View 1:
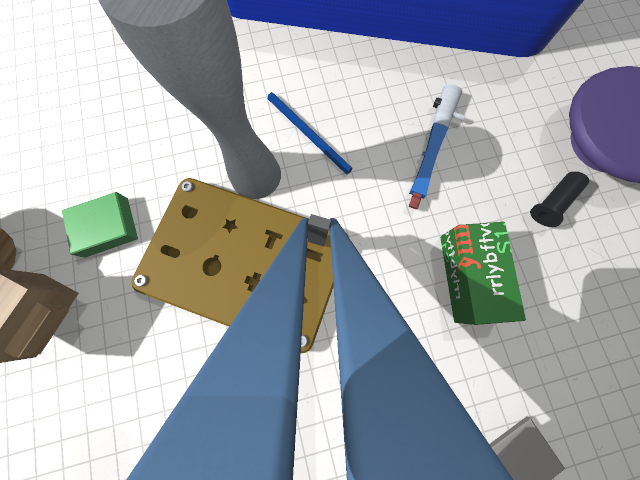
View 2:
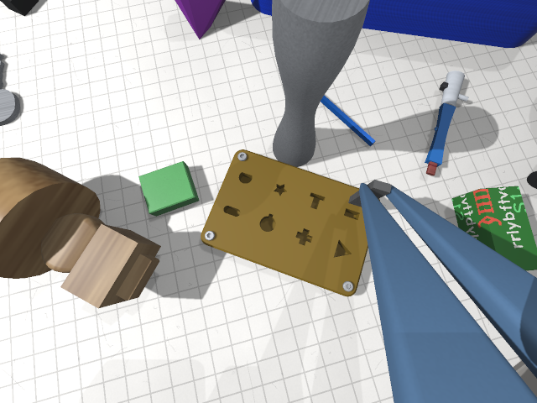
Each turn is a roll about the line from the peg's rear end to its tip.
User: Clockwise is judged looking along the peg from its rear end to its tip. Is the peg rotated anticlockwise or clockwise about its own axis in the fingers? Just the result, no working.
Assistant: clockwise
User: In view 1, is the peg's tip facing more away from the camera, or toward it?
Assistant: away
